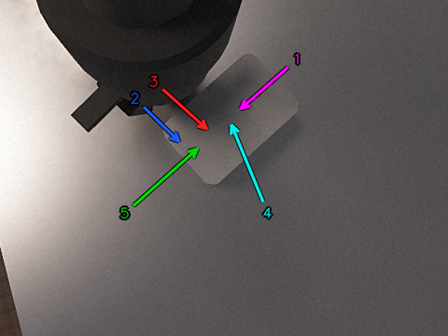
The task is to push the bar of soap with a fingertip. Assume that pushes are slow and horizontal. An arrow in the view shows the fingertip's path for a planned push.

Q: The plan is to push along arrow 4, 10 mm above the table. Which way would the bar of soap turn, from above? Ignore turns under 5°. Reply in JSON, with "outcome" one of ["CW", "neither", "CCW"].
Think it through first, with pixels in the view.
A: The push goes from (262, 200) to (231, 125).
In the view, it goes mostly up.
The center of mass is at (229, 119).
The push's line passes through the center of mass.
Pushing up, through the center of mass, slides it with almost no turn.
Answer: {"outcome": "neither"}
